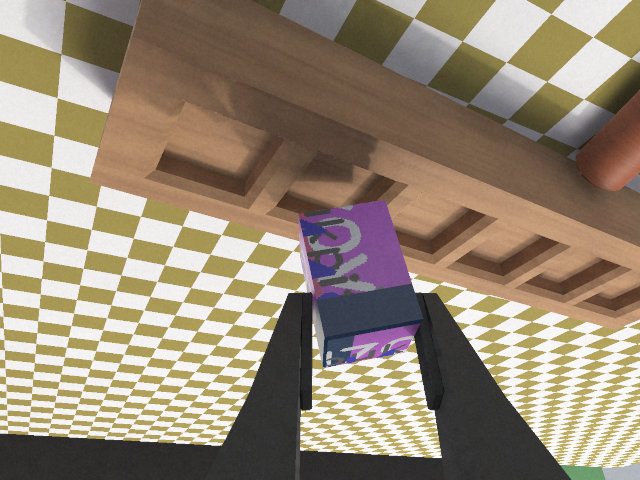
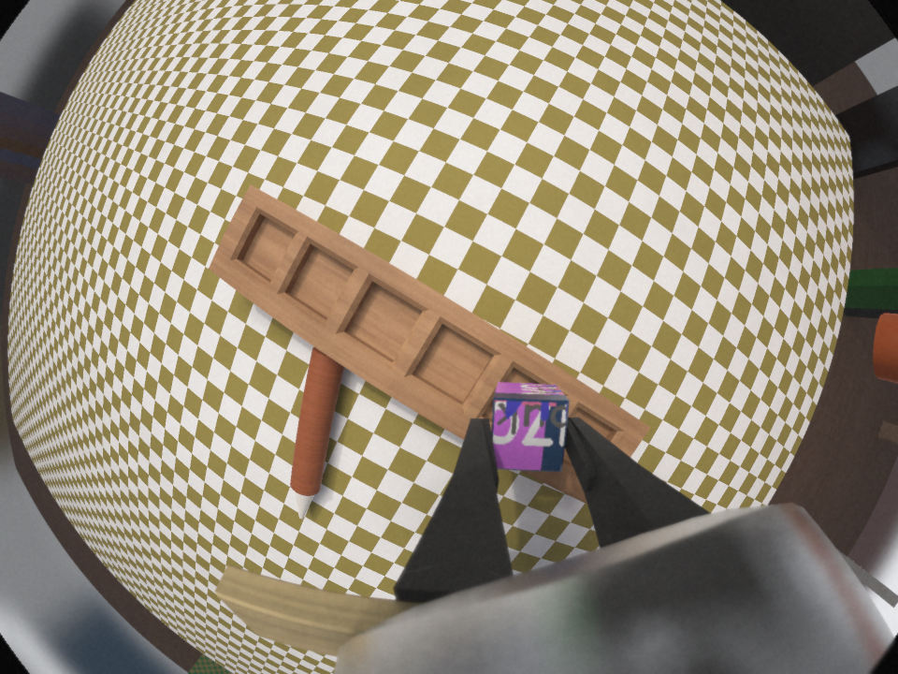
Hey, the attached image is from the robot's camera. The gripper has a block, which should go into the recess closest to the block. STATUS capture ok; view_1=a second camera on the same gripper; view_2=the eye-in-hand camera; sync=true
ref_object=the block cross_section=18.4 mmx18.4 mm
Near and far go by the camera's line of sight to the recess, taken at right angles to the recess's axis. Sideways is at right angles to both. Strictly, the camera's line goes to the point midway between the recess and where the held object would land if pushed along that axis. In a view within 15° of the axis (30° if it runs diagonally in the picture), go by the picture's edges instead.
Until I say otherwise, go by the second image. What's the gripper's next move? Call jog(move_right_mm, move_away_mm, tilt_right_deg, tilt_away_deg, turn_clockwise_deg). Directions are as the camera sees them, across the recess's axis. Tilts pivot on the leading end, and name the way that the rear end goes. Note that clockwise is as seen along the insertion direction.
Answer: jog(-0.2, 1.2, 5, 8, 30)
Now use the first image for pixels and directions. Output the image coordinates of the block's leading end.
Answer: (339, 228)
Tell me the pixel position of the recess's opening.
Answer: (335, 200)
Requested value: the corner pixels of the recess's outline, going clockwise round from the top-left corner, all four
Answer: (319, 157), (397, 187), (348, 234), (275, 212)
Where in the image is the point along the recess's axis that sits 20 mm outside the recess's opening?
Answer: (341, 275)
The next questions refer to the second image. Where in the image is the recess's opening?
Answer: (522, 408)
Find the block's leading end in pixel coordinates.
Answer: (525, 411)
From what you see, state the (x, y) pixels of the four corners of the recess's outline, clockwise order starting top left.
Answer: (514, 368), (562, 397), (530, 445), (481, 418)
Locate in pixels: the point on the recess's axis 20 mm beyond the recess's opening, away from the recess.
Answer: (534, 428)
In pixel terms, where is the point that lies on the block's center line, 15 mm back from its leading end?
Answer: (527, 423)
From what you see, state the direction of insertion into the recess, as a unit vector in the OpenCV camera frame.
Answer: [0.04, -0.08, 1.00]
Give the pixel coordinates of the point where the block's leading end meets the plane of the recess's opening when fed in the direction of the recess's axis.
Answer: (521, 405)
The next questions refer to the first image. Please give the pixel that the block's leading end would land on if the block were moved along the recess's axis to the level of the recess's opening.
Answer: (337, 203)
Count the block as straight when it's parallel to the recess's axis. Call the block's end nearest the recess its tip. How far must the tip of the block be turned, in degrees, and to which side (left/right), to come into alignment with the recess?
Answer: 8 degrees, right
